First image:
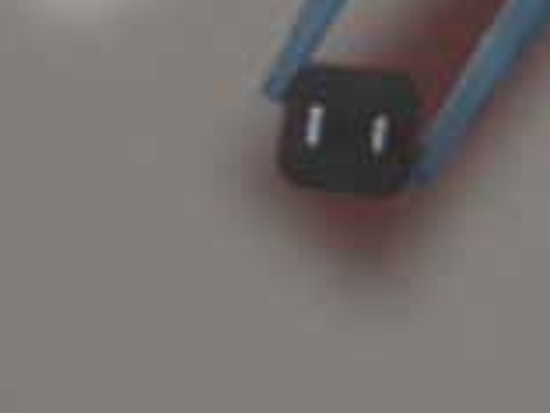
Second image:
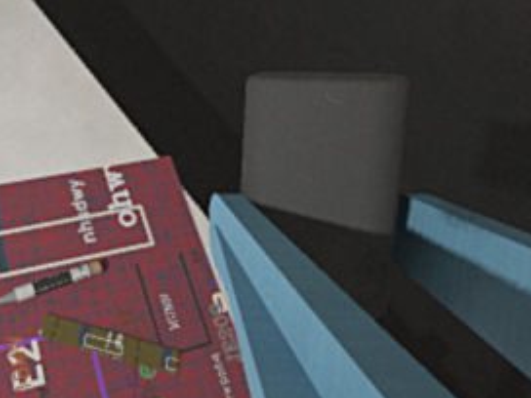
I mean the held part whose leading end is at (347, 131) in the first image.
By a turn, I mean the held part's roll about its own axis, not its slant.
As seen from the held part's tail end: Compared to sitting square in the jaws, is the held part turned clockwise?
yes

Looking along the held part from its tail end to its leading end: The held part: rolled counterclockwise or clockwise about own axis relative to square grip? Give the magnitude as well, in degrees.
24 degrees clockwise

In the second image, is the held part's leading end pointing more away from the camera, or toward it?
away

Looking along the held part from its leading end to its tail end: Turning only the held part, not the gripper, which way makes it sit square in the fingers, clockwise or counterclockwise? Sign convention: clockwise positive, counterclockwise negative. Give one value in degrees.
24

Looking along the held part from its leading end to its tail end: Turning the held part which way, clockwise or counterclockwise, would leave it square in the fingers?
clockwise
